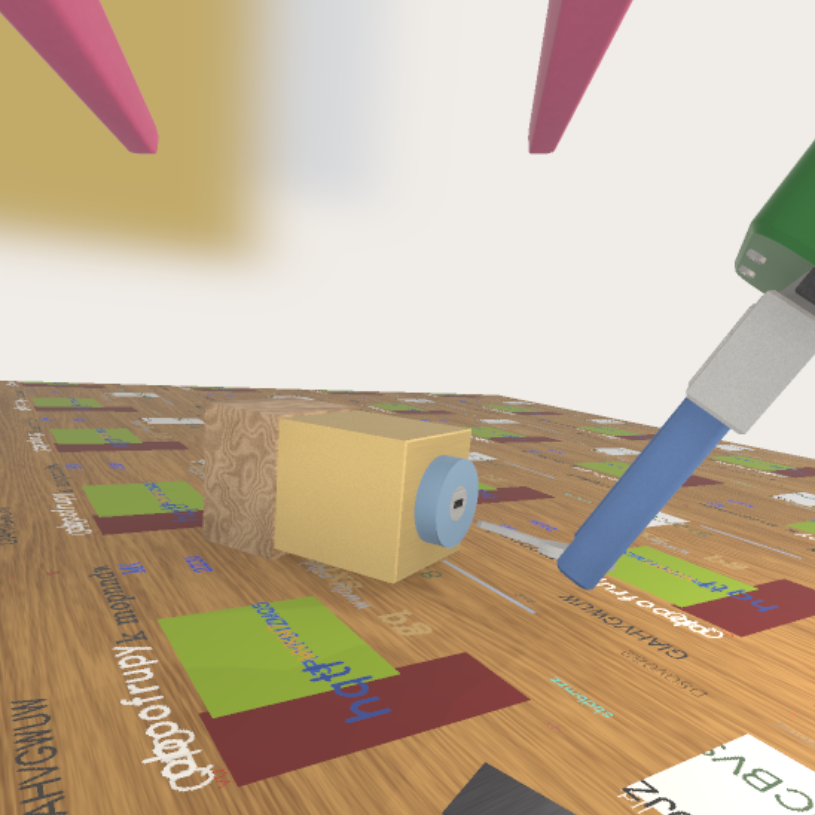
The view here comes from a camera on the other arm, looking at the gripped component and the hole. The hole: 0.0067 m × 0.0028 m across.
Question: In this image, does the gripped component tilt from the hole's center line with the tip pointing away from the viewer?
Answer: Yes
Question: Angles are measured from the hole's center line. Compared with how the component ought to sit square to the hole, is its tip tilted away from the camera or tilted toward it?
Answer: Away from the camera
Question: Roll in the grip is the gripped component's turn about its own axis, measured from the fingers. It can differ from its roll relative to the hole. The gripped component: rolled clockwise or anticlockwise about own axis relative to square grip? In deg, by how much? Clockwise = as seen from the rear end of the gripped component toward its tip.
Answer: Unclear from this view: probably between 22 degrees clockwise and 19 degrees anticlockwise. A closer look or another angle would help.
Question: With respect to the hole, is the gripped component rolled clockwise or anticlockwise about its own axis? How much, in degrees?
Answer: Hard to tell from this view: probably between 42 degrees clockwise and 2 degrees clockwise. A closer look or another angle would help.
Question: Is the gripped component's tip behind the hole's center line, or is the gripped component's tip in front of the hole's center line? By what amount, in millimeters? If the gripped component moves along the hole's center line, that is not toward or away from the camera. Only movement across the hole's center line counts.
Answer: 13.8 mm behind
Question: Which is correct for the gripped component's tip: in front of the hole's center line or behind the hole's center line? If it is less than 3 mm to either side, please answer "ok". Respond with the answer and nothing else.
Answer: Behind
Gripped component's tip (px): (478, 523)
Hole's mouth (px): (458, 503)
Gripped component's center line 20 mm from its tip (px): (522, 537)
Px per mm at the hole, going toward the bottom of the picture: 2.9
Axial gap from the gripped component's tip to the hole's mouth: 3.0 mm
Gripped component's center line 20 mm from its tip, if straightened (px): (530, 535)
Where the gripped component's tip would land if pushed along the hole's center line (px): (471, 521)
